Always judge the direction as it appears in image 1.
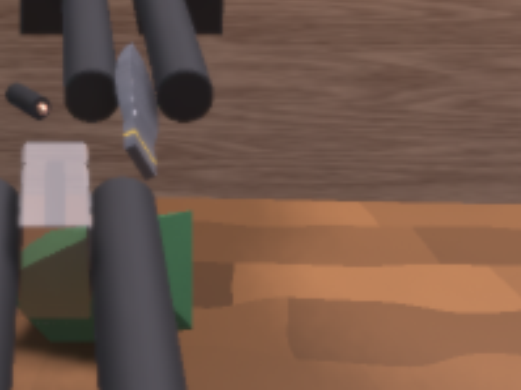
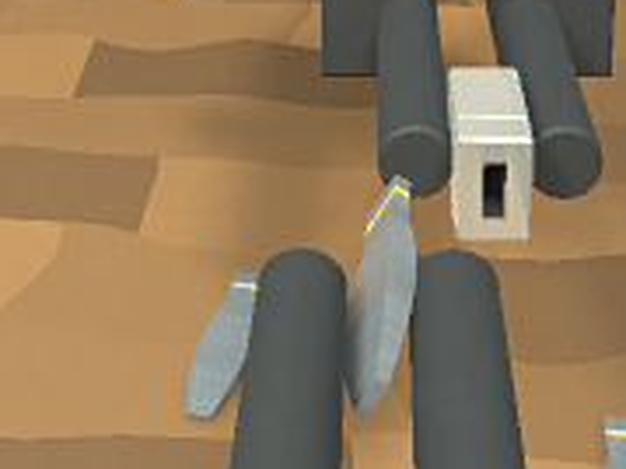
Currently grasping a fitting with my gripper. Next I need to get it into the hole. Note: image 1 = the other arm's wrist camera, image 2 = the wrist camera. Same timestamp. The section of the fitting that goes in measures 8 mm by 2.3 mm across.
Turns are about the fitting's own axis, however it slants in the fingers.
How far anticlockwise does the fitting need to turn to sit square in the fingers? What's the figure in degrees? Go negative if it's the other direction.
-31
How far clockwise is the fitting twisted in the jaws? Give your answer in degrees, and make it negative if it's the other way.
-31
